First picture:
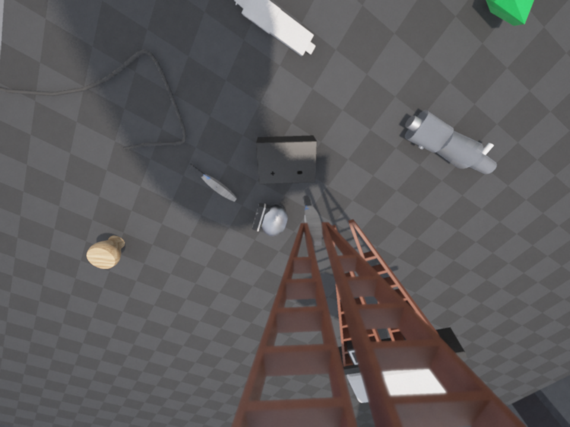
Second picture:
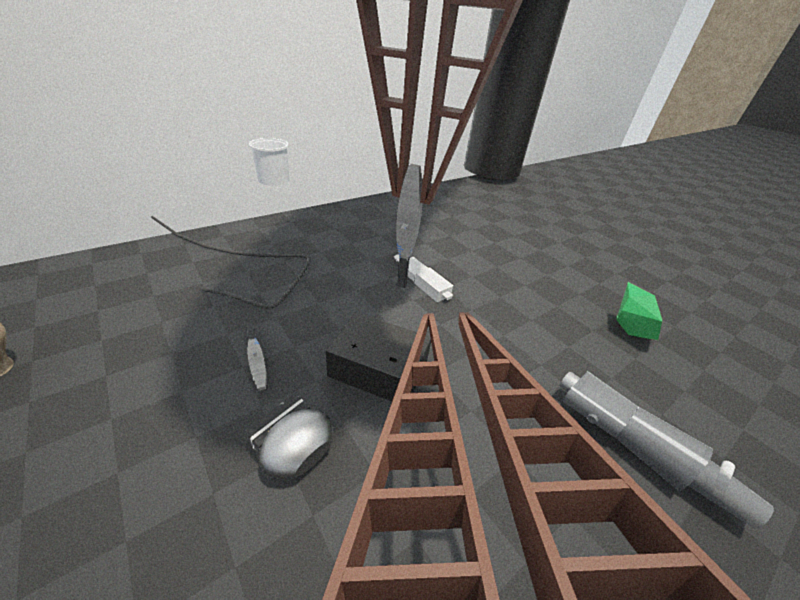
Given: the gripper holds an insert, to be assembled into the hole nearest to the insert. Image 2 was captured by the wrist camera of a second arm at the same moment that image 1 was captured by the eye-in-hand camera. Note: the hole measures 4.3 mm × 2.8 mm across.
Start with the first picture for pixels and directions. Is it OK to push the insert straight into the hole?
Yes. It's lined up and straight, so push it straight in.

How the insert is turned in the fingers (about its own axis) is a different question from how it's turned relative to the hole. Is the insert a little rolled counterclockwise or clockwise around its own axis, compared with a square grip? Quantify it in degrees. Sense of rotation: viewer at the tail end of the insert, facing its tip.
Hard to tell from this view: somewhere between 22° clockwise and 16° counterclockwise. A closer look or another angle would help.

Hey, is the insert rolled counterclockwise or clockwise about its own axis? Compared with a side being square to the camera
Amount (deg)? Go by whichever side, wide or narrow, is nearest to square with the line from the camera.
Hard to tell from this view: probably between 38° clockwise and 10° counterclockwise. I'd look again from closer, or from another side.

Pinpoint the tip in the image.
(306, 197)

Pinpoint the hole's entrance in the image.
(299, 172)

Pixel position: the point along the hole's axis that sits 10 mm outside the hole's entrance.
(300, 177)

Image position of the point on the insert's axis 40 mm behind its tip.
(315, 232)

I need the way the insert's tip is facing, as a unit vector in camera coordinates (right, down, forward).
[-0.03, -0.49, 0.87]

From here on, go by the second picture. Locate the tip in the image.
(401, 285)

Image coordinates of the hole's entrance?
(393, 359)

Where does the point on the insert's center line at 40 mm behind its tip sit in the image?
(411, 191)

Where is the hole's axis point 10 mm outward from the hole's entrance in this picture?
(394, 345)

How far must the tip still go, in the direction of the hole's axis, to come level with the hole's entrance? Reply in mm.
45.4 mm

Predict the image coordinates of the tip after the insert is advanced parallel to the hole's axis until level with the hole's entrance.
(393, 359)

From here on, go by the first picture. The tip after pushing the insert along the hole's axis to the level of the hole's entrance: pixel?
(299, 172)
